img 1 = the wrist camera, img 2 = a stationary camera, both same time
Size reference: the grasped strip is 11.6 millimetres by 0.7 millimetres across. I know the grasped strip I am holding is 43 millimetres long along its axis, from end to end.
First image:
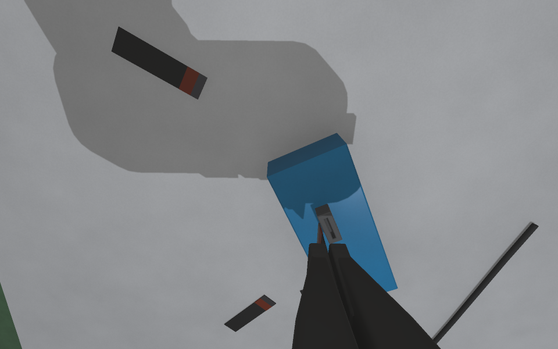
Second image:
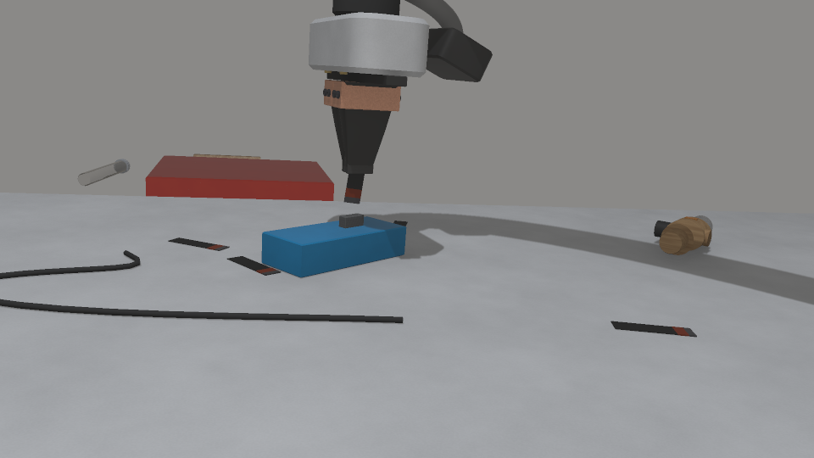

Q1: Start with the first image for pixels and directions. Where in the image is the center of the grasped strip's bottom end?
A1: (318, 234)
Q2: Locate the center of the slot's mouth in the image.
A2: (330, 228)
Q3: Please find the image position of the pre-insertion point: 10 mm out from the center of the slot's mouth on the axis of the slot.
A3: (334, 242)
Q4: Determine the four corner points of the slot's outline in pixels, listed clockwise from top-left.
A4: (324, 219), (327, 218), (336, 238), (332, 239)
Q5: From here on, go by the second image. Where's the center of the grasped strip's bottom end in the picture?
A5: (351, 203)
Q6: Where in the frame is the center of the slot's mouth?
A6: (351, 215)
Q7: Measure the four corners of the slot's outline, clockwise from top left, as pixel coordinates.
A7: (344, 215), (357, 214), (359, 214), (346, 216)
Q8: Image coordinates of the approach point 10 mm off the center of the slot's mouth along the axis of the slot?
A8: (352, 200)
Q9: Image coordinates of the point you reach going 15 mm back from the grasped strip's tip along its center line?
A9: (355, 181)
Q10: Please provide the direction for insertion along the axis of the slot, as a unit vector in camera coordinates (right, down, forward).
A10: [-0.07, 0.97, 0.22]
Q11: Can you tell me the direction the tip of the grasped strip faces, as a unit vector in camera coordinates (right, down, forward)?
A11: [-0.18, 0.98, 0.13]
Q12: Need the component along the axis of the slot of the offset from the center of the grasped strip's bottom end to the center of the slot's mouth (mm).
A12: 7.1 mm
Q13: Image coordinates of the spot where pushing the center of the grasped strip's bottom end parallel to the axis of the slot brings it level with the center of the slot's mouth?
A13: (351, 213)
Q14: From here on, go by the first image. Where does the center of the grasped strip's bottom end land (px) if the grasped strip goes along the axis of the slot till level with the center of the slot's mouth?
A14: (315, 225)
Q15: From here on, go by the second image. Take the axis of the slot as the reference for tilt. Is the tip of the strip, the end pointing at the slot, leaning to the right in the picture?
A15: No
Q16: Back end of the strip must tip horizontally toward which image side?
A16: Left
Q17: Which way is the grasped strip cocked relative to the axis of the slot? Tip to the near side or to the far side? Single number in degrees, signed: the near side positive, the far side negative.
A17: 4
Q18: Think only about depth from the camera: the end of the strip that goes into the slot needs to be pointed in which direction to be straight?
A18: Away from the camera
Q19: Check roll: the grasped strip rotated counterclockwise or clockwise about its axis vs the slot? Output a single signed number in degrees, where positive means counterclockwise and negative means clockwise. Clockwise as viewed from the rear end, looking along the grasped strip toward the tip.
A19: -25
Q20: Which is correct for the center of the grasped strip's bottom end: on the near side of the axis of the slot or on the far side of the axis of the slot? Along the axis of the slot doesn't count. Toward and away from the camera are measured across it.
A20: Far side
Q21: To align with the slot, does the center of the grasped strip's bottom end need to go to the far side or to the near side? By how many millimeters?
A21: Near side, 7.2 mm
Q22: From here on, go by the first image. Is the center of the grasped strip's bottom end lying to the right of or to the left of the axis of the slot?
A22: Left
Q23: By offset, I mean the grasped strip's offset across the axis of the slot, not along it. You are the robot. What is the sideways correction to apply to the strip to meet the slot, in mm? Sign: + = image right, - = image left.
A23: +6.0 mm
